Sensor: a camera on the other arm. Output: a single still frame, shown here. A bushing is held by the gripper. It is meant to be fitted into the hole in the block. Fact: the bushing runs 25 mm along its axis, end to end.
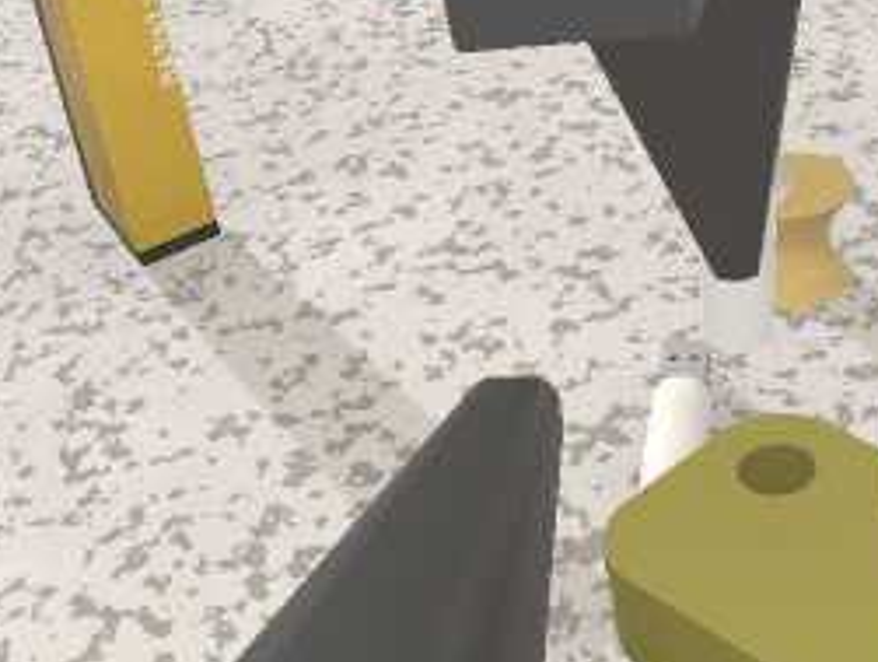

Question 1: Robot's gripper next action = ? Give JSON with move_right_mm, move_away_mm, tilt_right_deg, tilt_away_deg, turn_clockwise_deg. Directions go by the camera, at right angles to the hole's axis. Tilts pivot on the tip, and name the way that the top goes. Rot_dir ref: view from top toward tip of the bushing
{"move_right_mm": 4.2, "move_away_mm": 1.5, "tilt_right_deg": -5, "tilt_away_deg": -1, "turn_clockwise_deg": 0}
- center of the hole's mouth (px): (777, 469)
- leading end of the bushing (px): (736, 332)
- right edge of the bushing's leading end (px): (772, 331)
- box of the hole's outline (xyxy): [737, 443, 817, 495]
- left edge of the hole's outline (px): (737, 472)
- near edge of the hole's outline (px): (779, 495)
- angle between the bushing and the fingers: 8°
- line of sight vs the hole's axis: 50°
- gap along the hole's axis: 26 mm
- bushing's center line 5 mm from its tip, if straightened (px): (733, 302)
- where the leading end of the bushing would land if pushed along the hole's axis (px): (749, 478)
